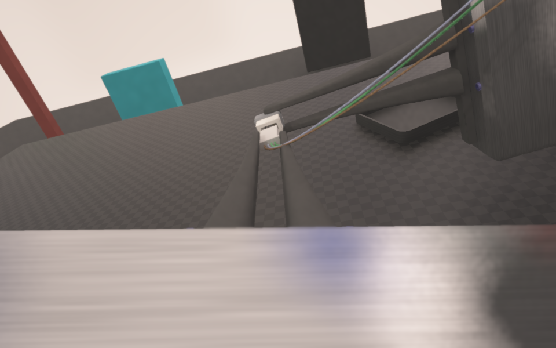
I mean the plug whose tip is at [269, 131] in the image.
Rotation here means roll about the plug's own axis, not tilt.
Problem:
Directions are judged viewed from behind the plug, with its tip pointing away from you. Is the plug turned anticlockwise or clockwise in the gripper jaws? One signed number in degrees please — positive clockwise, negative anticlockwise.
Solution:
-20.1
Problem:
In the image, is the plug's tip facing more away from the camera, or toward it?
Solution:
Away
